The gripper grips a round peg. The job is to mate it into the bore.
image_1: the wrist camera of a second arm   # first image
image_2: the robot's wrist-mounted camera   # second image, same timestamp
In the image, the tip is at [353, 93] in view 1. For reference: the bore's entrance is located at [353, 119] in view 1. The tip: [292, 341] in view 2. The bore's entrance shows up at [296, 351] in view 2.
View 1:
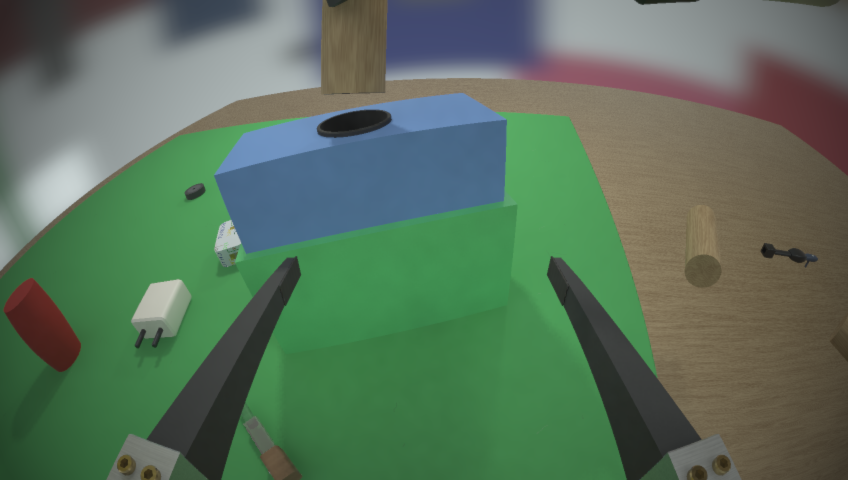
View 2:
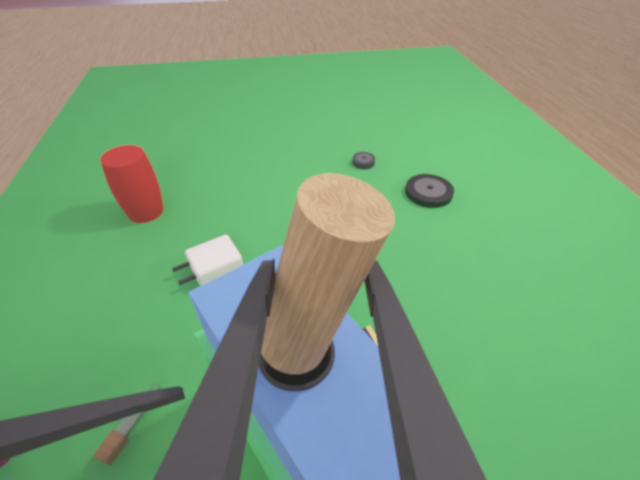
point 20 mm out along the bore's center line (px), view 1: [347, 80]
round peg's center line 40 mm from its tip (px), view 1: [354, 11]
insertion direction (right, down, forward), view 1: [0.08, 0.80, 0.60]
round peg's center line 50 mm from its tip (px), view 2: [321, 269]
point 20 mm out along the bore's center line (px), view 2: [294, 327]
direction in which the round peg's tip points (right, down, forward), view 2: [-0.25, 0.69, 0.68]
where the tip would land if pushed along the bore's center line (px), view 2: [293, 356]
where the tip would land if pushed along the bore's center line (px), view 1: [357, 120]
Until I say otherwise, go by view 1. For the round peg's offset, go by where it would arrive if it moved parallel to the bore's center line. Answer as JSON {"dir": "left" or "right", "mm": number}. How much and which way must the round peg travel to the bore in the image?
{"dir": "left", "mm": 2}
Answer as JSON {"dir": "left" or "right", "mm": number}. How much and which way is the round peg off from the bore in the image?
{"dir": "right", "mm": 2}
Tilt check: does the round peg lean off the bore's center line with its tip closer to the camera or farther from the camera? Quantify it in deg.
closer, 12°
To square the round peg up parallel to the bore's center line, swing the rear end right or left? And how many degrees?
left, 9°
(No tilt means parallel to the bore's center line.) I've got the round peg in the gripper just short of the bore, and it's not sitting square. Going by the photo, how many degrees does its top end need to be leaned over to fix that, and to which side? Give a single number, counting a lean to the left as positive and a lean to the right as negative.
9°
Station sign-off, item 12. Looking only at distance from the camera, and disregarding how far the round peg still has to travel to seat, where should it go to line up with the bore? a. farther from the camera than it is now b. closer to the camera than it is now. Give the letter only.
a
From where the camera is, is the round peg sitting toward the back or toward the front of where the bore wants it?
front
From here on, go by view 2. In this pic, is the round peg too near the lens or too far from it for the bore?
Too near
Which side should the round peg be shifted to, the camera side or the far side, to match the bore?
The far side, 3 mm.
